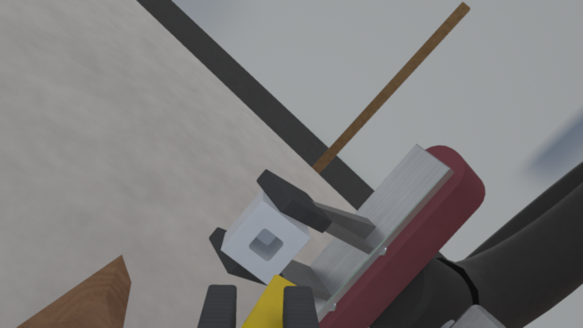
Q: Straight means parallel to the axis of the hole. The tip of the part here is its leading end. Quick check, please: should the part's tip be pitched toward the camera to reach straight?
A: Yes
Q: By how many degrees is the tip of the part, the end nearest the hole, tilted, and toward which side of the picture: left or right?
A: 11° to the right
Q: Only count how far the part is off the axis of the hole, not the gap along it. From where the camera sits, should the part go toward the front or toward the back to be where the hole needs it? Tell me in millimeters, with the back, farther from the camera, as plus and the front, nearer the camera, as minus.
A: -2.2 mm
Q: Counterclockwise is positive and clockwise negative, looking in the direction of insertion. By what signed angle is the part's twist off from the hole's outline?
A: +12°
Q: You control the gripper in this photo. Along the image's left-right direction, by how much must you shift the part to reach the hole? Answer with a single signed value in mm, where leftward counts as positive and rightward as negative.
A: +4.1 mm
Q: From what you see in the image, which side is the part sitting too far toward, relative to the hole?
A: The right
